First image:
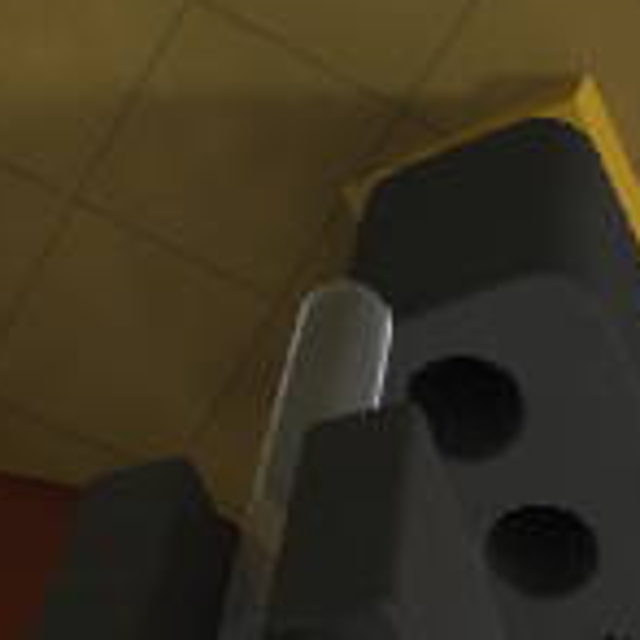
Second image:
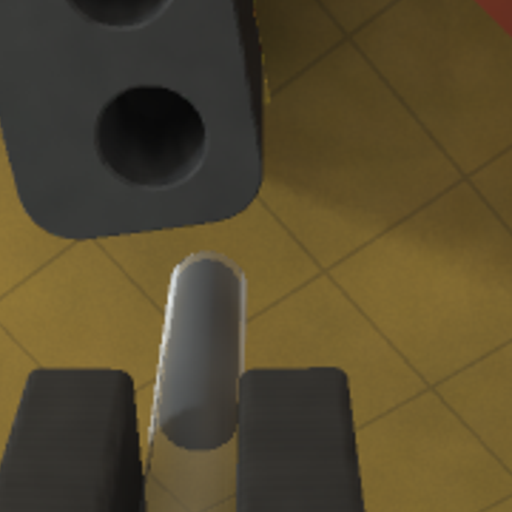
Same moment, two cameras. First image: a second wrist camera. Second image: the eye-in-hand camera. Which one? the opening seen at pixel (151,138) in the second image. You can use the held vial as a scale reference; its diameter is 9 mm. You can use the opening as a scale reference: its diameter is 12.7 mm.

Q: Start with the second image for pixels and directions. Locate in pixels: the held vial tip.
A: (208, 281)
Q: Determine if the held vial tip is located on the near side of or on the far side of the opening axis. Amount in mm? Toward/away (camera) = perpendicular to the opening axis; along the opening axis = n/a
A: far side, 14.9 mm
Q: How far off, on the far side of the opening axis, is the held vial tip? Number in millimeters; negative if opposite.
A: +14.9
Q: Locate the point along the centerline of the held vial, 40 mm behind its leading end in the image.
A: (191, 504)
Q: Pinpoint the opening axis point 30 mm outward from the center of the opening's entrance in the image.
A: (122, 261)
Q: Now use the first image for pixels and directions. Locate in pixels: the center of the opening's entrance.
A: (461, 410)
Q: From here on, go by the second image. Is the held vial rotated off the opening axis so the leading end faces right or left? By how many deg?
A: 0.0°
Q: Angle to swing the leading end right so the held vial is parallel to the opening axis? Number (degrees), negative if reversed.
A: 0.0
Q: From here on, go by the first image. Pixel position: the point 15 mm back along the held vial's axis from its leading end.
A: (328, 402)
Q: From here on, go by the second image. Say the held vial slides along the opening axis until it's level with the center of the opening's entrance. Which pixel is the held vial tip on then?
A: (210, 260)
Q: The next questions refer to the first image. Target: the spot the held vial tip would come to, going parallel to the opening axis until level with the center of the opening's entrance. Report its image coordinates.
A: (352, 291)
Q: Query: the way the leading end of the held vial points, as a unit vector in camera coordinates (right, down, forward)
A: [0.00, -0.64, 0.77]
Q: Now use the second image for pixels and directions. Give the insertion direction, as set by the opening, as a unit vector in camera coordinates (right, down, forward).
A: [-0.03, -0.31, 0.95]
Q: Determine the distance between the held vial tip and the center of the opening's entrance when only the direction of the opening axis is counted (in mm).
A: 5.2 mm
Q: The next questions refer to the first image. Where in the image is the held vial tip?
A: (346, 318)
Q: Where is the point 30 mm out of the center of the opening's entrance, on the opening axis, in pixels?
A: (444, 595)
